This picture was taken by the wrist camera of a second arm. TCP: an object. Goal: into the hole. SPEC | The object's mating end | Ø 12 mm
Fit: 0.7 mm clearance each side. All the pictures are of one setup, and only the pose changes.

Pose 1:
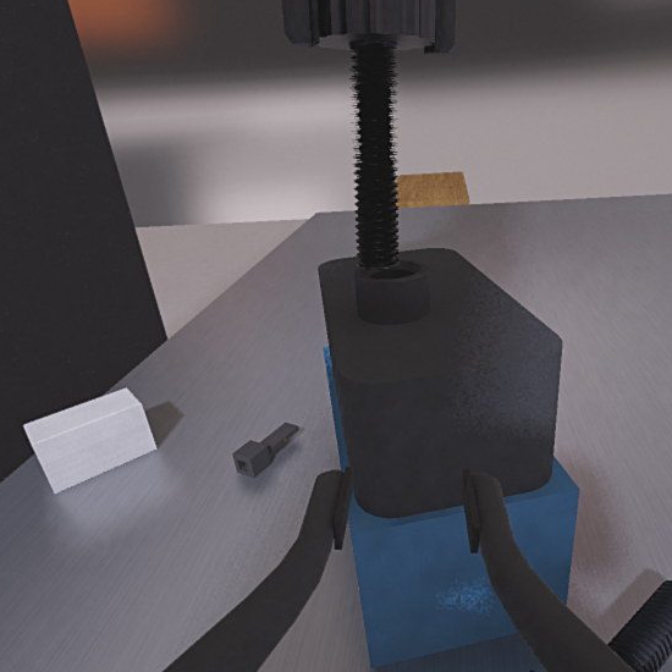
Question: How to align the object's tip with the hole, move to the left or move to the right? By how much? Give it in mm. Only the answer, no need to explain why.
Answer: Right, 3.5 mm
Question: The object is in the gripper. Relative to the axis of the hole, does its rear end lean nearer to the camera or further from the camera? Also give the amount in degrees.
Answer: Further, 2°
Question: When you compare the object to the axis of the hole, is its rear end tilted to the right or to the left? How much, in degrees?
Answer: Right, 4°
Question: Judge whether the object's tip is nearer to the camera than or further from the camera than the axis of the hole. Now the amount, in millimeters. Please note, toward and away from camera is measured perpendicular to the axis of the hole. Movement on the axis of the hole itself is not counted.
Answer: Nearer, 2.5 mm
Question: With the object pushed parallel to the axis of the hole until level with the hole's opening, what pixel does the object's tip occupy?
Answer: (378, 273)
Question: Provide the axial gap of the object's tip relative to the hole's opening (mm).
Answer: 2.3 mm

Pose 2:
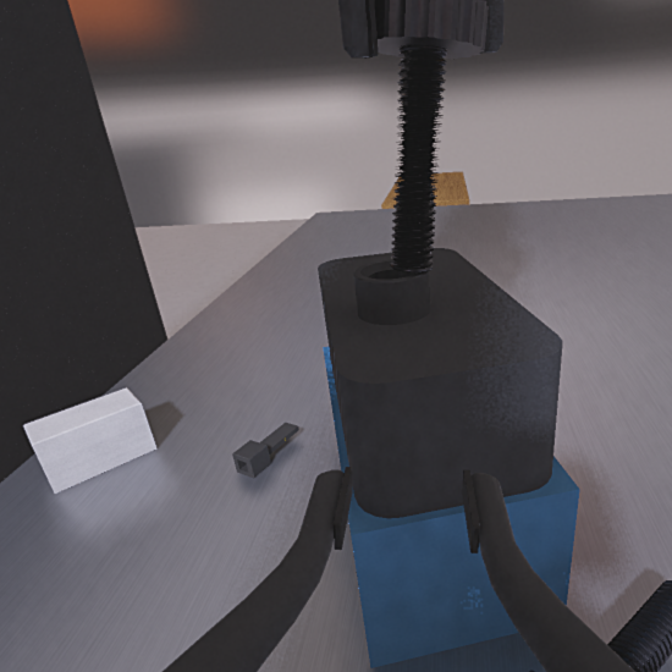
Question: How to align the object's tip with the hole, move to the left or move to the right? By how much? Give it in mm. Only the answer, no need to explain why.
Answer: Left, 5.7 mm
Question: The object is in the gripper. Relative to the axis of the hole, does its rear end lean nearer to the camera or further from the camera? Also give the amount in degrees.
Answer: Further, 4°
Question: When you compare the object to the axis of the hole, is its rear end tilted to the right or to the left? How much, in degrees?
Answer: Right, 7°
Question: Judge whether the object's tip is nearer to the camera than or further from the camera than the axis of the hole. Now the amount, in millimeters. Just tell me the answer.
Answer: Nearer, 2.8 mm
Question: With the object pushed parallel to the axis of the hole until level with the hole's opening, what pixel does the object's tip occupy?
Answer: (411, 271)
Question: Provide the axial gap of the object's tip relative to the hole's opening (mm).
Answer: 0.9 mm

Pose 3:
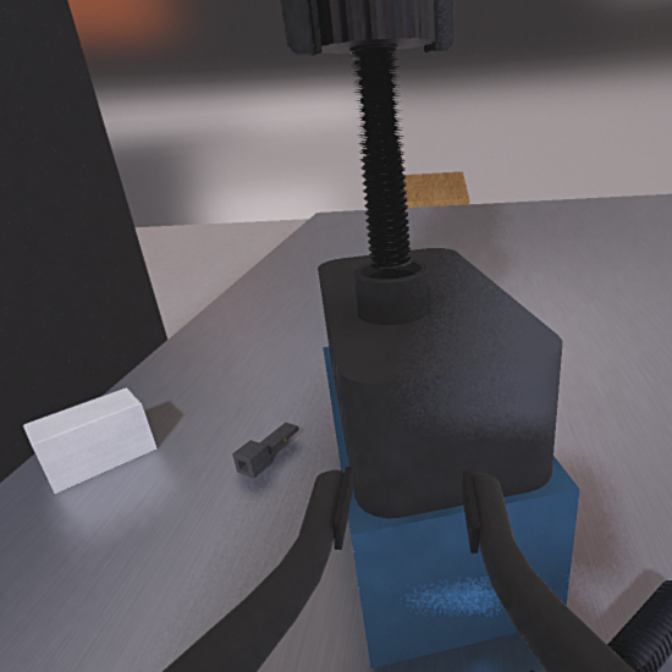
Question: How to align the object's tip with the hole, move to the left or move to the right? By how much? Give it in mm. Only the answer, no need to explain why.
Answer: 0.0 mm
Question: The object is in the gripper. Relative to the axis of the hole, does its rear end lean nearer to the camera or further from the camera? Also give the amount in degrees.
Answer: 0°
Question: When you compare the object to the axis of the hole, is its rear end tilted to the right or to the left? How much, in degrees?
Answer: 0°
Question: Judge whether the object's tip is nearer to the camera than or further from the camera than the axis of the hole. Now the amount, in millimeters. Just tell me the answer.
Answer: 0.0 mm
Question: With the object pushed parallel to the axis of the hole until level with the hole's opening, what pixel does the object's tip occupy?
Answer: (391, 269)
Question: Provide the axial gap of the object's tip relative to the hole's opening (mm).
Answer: 1.6 mm

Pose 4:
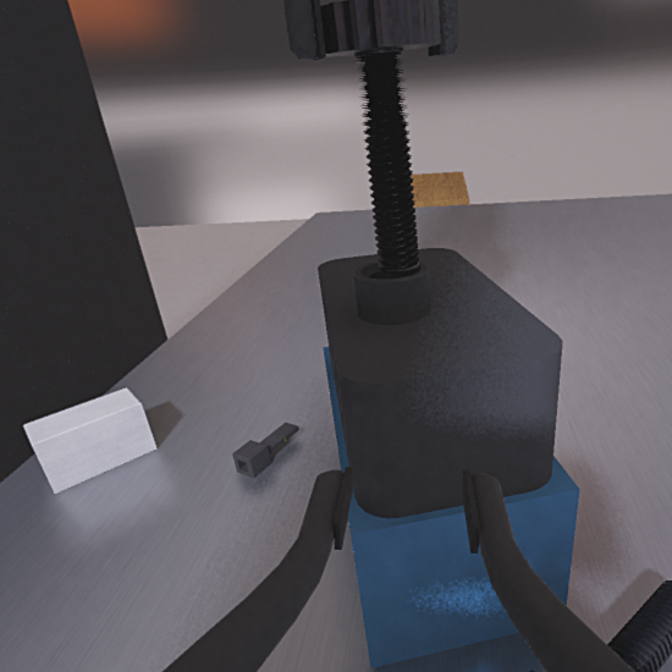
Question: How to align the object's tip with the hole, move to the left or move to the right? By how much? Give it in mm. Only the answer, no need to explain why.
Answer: Left, 2.3 mm
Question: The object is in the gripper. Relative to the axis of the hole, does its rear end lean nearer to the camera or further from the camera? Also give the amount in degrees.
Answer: Nearer, 3°
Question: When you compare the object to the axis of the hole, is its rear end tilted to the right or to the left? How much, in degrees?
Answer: Left, 1°
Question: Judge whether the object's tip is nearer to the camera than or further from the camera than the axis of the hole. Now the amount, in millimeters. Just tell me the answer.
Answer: Further, 0.3 mm
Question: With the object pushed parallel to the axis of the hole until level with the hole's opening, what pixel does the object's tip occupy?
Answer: (399, 268)
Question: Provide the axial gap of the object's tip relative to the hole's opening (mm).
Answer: 0.6 mm

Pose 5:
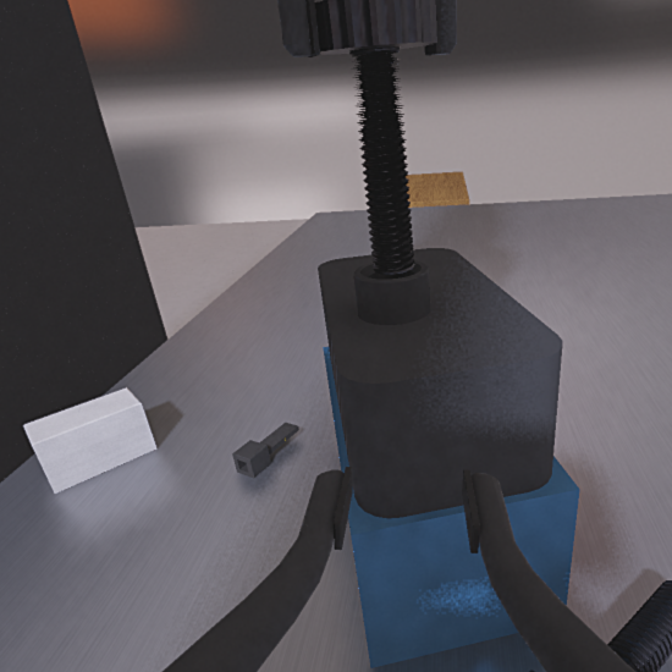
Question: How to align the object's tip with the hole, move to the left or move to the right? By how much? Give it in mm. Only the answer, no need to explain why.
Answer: Left, 0.9 mm
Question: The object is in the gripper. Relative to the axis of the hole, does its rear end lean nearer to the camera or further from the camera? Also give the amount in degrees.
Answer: Nearer, 3°
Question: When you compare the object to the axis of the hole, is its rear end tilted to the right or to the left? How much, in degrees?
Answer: Left, 1°
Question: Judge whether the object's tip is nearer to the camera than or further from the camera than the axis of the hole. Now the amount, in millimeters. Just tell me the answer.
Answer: Nearer, 1.7 mm
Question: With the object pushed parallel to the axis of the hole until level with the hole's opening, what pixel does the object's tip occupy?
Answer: (394, 271)
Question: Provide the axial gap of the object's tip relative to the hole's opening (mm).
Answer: 0.8 mm

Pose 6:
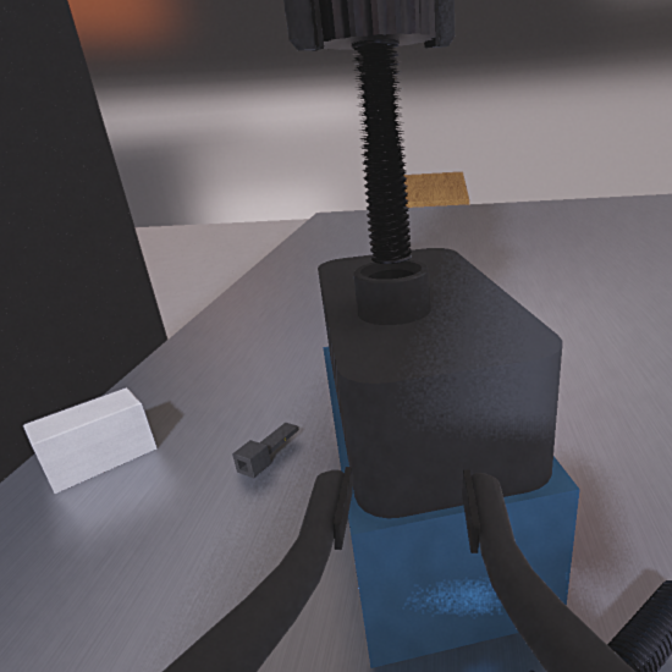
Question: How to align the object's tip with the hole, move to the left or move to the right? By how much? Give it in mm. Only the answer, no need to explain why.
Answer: Left, 0.3 mm
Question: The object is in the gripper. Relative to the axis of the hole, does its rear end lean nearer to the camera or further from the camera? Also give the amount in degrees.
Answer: 0°
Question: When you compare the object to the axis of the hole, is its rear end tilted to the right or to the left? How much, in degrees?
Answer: 0°
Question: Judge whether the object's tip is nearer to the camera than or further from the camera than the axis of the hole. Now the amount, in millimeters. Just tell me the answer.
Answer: Further, 2.1 mm
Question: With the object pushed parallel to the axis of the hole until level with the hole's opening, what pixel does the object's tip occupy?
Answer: (392, 267)
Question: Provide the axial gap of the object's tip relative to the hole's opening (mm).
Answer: 2.6 mm

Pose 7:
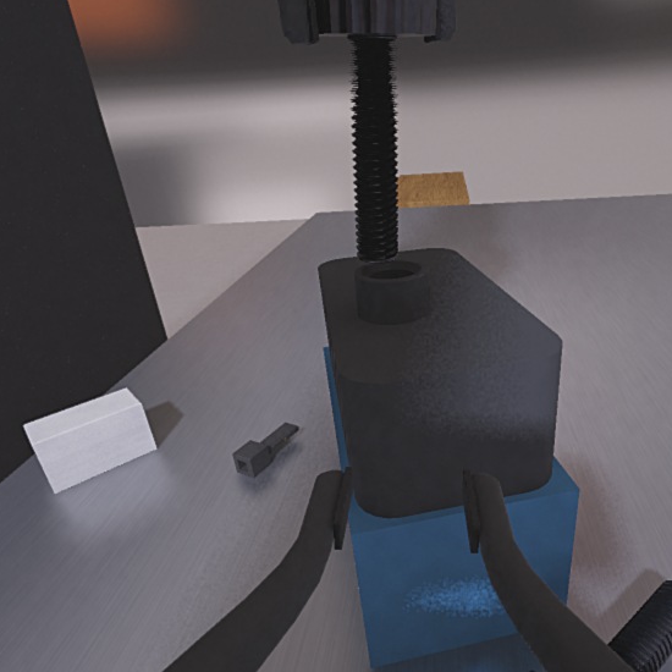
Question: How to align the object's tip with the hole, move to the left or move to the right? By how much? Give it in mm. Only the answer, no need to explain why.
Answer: Right, 3.5 mm
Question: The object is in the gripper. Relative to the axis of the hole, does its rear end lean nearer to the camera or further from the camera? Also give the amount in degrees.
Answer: Nearer, 5°
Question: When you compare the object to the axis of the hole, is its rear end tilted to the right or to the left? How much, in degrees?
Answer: Right, 4°
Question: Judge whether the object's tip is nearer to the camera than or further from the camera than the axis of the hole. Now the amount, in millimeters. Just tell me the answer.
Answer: Further, 0.9 mm
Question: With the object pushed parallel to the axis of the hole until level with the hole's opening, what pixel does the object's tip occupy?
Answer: (378, 269)
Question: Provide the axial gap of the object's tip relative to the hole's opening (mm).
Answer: 3.7 mm

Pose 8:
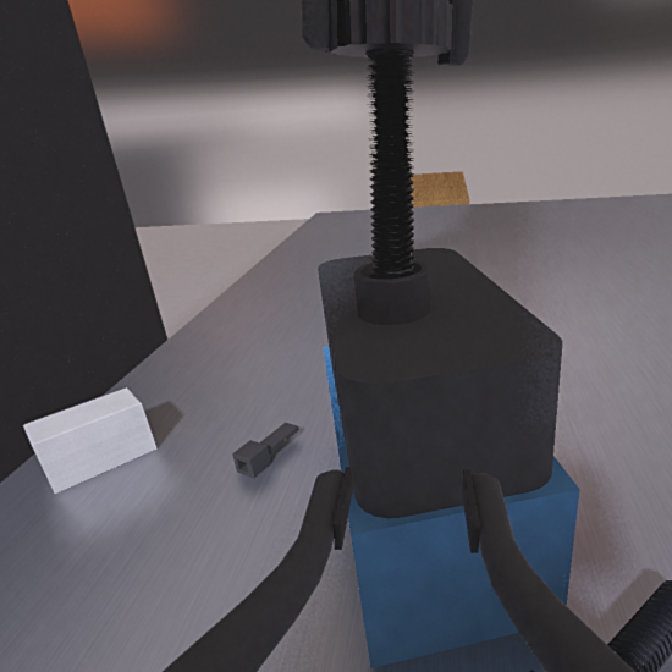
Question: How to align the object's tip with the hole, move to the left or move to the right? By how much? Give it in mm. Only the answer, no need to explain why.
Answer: Left, 0.6 mm
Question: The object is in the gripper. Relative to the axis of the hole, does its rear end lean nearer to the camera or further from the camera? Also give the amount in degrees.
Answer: Further, 1°
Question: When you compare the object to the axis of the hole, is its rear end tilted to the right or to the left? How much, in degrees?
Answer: Right, 3°
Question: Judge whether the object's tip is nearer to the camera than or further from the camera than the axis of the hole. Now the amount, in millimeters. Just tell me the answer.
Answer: Nearer, 1.6 mm
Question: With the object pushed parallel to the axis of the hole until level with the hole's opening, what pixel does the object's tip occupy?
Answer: (393, 271)
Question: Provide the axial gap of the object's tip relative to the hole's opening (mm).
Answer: 0.5 mm
